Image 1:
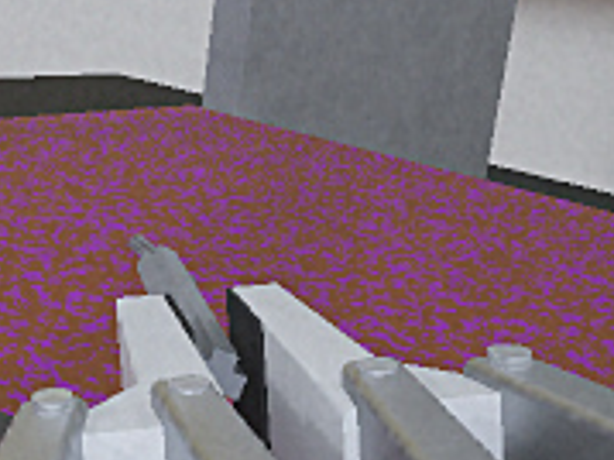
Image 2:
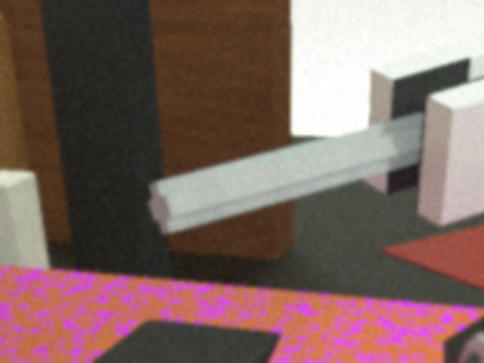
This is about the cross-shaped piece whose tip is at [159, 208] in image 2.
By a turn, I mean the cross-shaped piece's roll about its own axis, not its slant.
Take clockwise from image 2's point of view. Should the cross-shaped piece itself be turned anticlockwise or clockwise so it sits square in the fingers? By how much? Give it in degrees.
clockwise, 27°
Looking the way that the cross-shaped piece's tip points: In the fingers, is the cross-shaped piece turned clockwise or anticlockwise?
clockwise
